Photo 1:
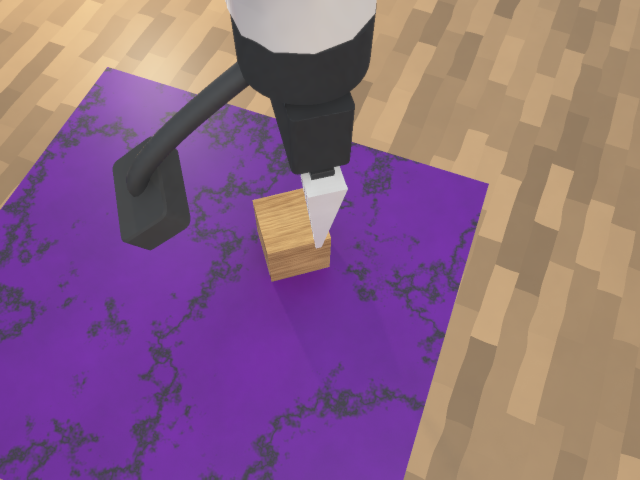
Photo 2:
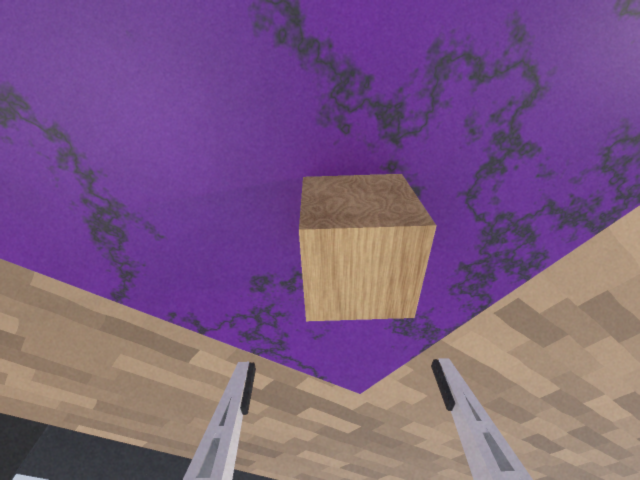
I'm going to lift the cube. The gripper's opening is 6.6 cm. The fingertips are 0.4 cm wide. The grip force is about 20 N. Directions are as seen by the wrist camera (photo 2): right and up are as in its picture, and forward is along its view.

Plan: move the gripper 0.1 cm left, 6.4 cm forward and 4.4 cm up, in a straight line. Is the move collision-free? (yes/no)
no
